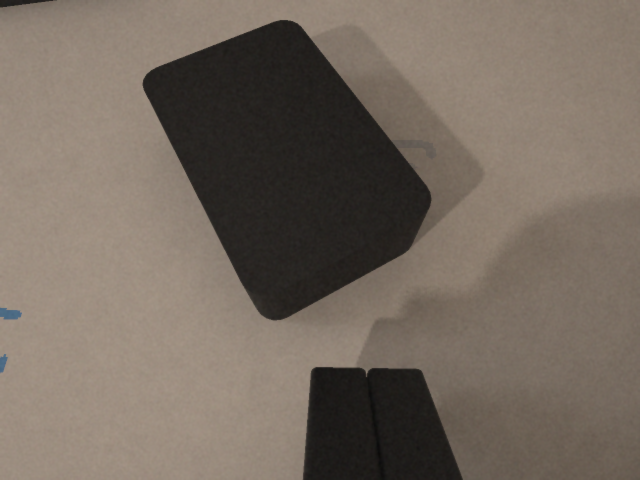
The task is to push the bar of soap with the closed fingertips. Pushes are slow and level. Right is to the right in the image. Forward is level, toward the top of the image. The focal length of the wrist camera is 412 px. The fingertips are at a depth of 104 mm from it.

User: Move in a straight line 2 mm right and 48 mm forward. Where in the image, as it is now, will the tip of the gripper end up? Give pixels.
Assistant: (365, 218)

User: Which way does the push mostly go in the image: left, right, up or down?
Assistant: up

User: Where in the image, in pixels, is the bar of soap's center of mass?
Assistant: (280, 160)

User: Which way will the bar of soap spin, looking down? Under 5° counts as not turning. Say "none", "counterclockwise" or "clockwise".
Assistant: counterclockwise

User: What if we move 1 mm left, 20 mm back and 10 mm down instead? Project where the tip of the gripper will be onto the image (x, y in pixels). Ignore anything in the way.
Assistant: (362, 473)
